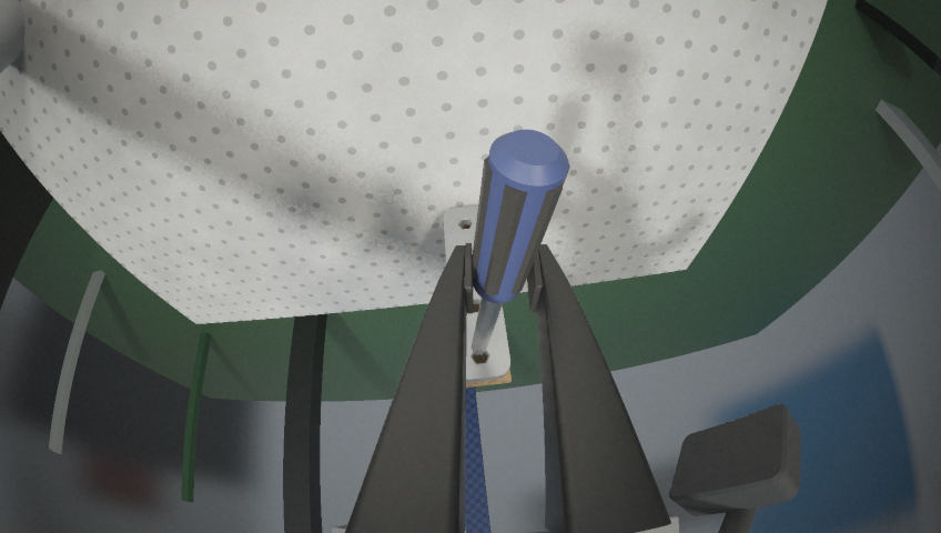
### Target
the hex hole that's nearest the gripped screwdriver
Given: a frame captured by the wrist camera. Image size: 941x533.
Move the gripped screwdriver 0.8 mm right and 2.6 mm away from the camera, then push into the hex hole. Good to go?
Not yet. That move goes the wrong way. Tilt the gripped screwdriver's back end 5° left and 3° away from the camera, pivoting on its tip. Turn it 6° counterclockwise, as seen from its back end. Shift the gripped screwdriver 0.8 mm right and 2.6 mm toward the camera. Then slide it straight in.
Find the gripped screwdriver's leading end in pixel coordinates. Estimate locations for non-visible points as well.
(478, 348)
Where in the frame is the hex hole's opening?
(480, 355)
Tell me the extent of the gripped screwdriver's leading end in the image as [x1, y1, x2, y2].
[472, 342, 485, 353]
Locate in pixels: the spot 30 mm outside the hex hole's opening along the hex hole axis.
(479, 336)
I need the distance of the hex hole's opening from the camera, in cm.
20.8 cm
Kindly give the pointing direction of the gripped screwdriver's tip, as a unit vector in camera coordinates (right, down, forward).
[-0.06, 0.50, 0.86]
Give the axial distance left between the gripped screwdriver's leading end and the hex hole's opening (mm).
5.8 mm
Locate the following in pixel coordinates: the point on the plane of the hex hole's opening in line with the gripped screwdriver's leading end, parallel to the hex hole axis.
(478, 351)
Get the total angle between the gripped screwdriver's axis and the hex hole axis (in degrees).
6°
